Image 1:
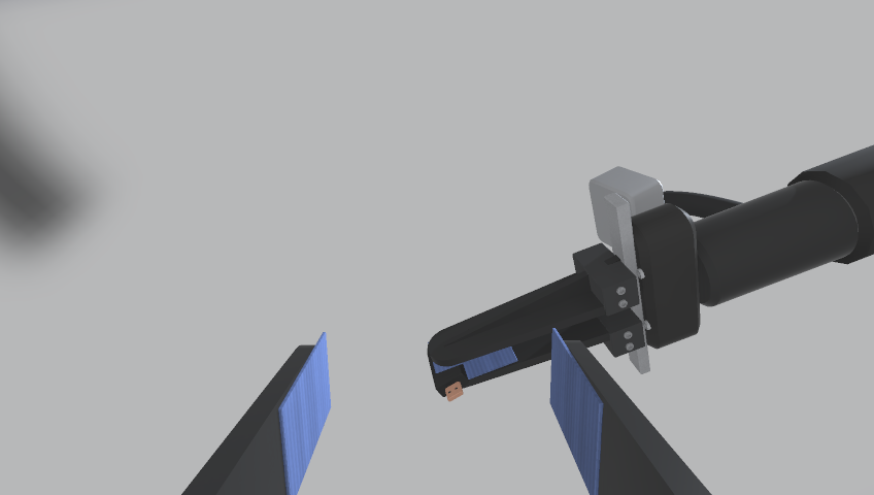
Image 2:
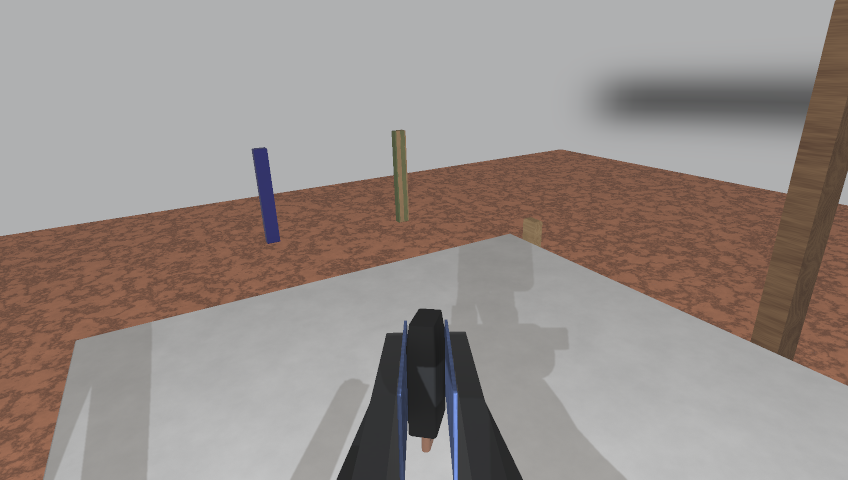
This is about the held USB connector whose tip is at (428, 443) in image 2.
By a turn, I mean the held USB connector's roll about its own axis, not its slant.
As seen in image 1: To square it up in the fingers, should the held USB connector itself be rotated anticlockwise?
No
